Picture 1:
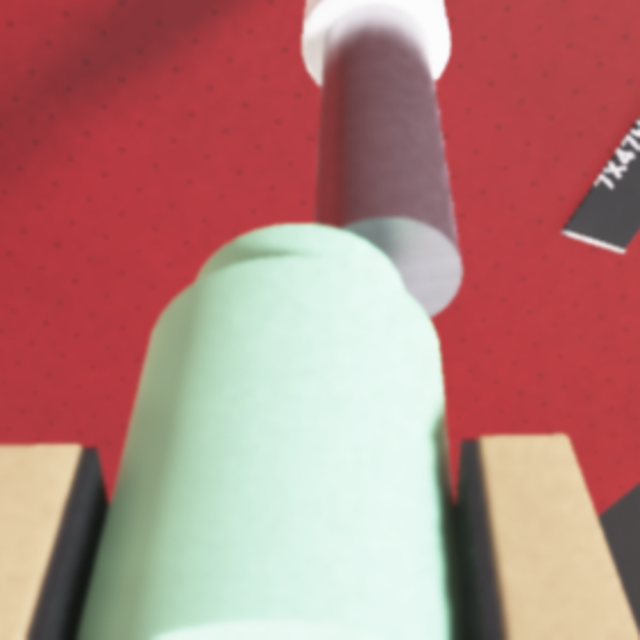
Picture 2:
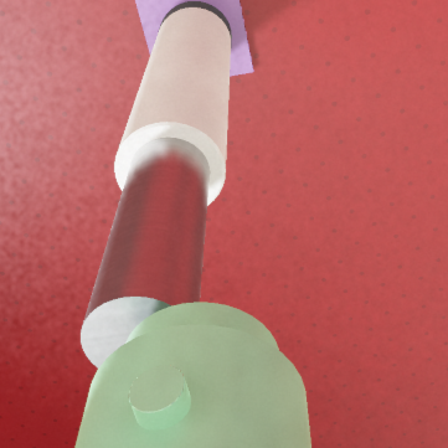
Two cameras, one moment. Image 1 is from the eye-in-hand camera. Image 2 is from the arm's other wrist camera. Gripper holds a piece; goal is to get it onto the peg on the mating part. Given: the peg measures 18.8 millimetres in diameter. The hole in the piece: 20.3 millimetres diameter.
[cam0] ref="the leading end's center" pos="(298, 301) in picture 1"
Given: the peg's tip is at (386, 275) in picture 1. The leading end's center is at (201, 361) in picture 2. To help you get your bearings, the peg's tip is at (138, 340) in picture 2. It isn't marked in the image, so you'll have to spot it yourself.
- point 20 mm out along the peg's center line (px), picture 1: (392, 424)
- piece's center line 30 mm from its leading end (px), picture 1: (280, 574)
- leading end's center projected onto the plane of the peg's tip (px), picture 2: (203, 341)
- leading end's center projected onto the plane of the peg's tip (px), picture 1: (300, 274)
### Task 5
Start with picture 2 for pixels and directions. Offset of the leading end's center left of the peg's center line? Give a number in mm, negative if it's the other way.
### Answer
-10.4
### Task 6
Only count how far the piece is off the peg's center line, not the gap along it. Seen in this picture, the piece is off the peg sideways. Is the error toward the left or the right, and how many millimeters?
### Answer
Toward the right, 10.4 mm
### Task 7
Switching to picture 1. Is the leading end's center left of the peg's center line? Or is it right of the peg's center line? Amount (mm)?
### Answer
left, 10.5 mm
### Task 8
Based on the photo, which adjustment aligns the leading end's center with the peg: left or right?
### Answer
right
